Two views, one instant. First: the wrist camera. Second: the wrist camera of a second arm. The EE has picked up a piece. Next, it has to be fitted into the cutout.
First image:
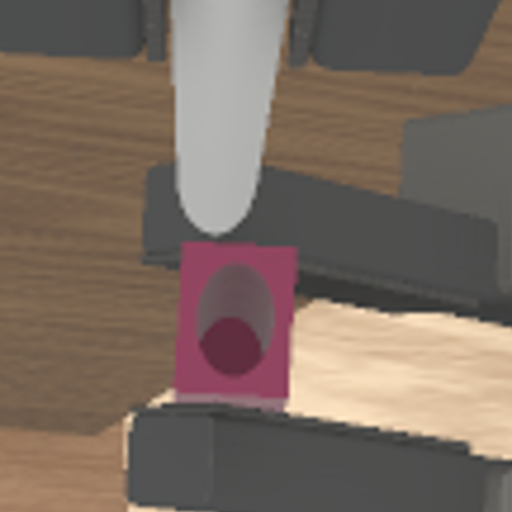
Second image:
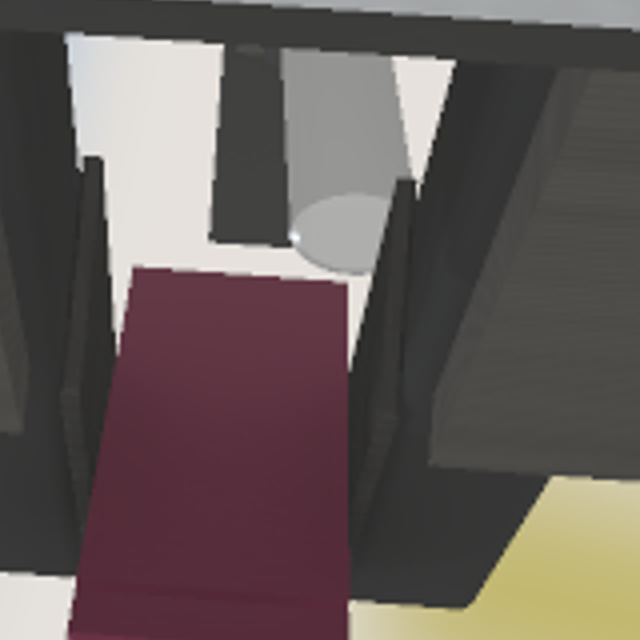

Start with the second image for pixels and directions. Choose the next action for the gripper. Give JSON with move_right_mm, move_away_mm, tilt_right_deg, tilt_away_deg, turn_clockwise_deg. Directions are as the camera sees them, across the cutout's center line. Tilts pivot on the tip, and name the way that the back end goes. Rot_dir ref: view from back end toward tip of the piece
{"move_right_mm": -7.4, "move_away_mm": -2.6, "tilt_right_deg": 2, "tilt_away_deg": 0, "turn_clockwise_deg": 0}
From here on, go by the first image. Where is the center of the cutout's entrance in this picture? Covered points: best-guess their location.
(235, 319)
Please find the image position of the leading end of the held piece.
(217, 174)
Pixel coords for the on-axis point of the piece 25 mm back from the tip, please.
(221, 113)
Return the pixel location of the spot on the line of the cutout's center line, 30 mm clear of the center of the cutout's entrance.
(243, 260)
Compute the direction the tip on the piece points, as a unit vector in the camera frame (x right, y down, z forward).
[0.08, 0.08, 0.99]
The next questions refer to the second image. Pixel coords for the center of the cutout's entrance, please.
(233, 347)
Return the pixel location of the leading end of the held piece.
(356, 239)
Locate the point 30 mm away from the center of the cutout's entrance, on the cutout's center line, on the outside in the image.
(250, 151)
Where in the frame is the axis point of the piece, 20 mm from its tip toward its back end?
(344, 126)
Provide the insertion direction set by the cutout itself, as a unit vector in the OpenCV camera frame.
[-0.10, 0.61, -0.79]
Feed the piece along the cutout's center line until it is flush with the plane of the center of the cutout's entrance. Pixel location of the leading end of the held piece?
(358, 389)
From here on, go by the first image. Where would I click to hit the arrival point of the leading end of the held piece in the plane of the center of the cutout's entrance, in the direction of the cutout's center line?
(214, 225)
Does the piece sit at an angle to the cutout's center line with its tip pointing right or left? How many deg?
0 degrees
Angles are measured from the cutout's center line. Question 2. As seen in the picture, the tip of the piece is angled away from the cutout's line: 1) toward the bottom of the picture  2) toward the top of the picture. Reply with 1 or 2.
2
